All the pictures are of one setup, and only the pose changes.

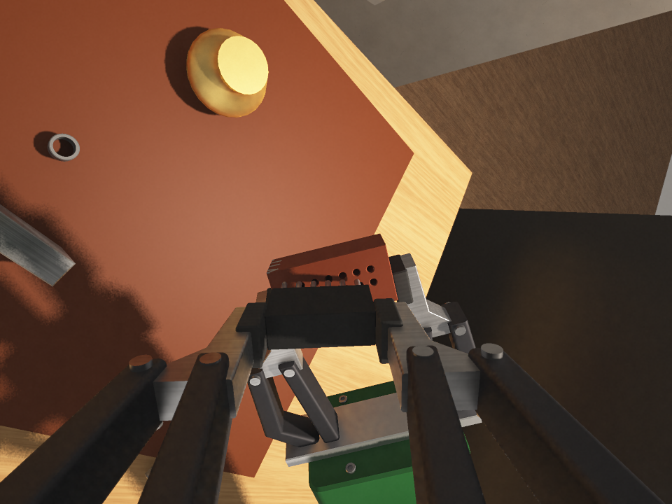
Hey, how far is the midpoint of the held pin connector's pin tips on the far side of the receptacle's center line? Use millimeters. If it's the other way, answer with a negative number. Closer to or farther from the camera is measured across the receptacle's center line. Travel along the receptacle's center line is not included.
1.3
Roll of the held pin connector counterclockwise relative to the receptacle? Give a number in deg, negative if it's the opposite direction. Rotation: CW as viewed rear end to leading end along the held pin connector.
-12
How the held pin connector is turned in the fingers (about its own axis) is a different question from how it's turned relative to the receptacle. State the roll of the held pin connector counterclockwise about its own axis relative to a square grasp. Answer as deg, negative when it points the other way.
0

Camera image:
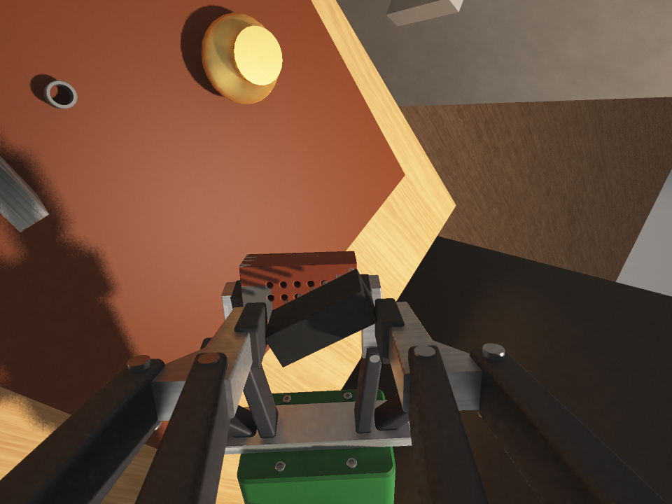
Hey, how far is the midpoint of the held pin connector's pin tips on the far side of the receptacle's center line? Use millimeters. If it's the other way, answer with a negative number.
-3.0
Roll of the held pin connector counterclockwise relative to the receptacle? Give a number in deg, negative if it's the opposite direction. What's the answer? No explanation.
26
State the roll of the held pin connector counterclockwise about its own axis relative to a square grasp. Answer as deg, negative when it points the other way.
26

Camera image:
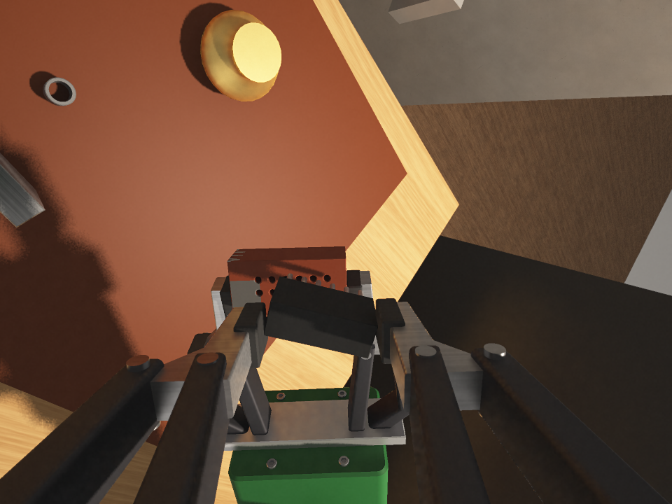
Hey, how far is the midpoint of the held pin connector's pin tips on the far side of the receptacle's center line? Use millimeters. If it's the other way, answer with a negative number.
-2.7
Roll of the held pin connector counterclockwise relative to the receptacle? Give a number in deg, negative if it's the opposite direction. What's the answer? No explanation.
-16
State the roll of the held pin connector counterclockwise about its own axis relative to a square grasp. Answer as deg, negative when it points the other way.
-16

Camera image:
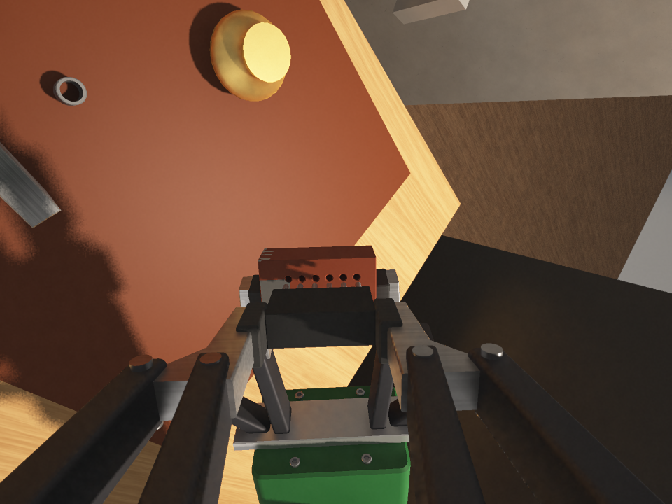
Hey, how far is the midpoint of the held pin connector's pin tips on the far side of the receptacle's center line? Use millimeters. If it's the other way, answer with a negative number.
0.0
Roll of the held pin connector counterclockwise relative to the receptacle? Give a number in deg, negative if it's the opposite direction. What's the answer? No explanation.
0
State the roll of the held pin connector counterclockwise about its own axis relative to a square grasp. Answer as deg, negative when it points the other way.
0

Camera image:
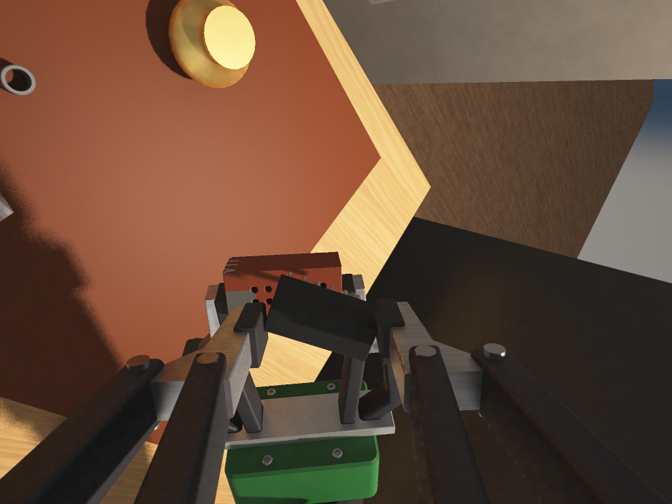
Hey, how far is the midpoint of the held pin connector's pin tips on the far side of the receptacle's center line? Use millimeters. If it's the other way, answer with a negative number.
-4.1
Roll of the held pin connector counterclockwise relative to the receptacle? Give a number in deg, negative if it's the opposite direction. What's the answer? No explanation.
-21
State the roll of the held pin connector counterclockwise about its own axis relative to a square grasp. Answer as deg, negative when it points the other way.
-21

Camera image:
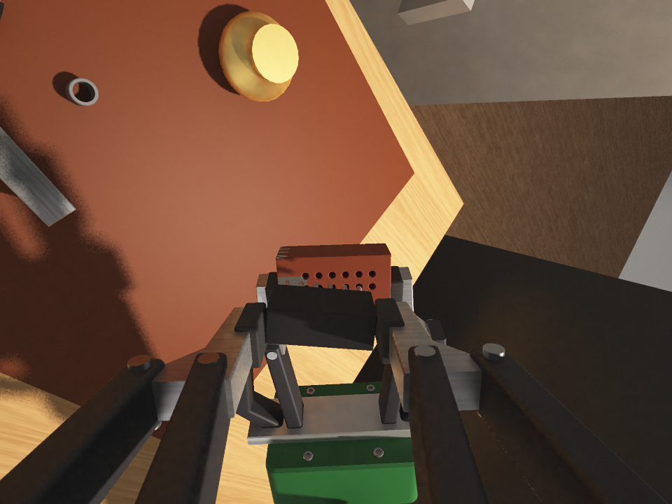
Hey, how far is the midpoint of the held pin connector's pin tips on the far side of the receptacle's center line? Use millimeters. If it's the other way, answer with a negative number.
-0.2
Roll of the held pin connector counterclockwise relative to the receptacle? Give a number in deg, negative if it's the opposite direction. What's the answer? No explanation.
-7
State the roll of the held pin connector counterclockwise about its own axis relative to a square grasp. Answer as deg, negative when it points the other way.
-7

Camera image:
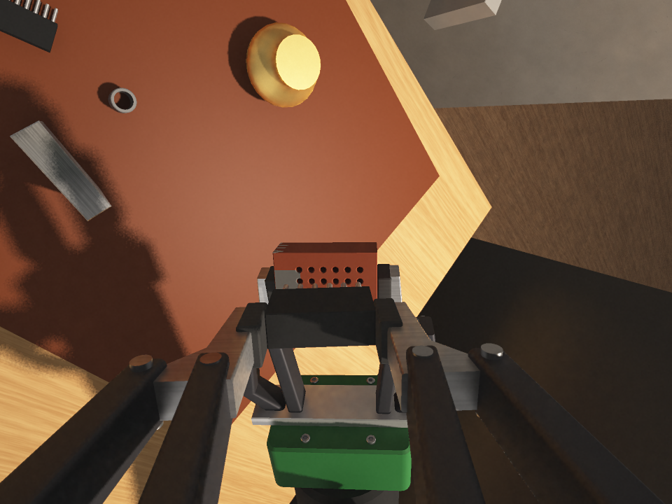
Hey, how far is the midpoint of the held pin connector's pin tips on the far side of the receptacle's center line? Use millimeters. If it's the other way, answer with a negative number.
-2.7
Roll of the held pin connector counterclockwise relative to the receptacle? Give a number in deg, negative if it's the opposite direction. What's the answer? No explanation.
0
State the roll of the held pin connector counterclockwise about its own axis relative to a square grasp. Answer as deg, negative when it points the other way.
0
